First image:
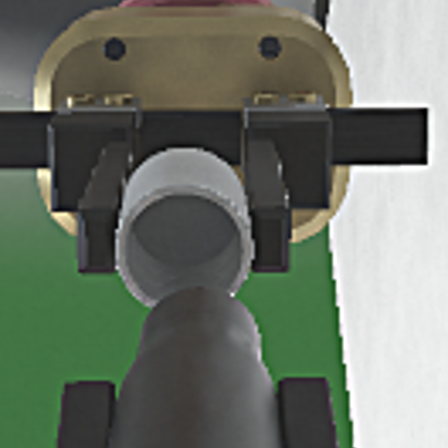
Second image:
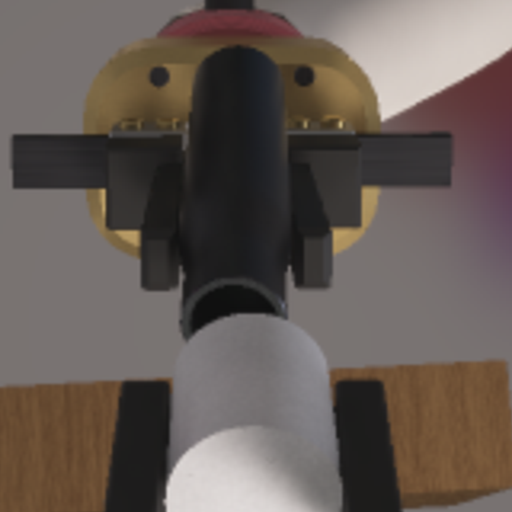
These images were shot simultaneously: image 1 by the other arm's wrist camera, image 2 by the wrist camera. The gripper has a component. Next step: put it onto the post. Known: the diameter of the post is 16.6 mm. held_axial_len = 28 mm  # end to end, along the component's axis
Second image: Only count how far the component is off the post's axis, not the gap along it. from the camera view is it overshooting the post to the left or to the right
to the right
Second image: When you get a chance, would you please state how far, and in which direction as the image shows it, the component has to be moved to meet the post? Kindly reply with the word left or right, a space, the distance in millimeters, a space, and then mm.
left 2.5 mm
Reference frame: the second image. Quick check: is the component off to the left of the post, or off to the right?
It's off to the right.
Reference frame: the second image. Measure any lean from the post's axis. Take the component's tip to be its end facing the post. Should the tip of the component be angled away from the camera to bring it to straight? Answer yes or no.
no
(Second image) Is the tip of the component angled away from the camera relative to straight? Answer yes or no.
yes
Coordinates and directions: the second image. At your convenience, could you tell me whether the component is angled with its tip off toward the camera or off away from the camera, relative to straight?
Away
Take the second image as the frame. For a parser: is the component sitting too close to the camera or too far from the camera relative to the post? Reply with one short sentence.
It is too close to the camera.
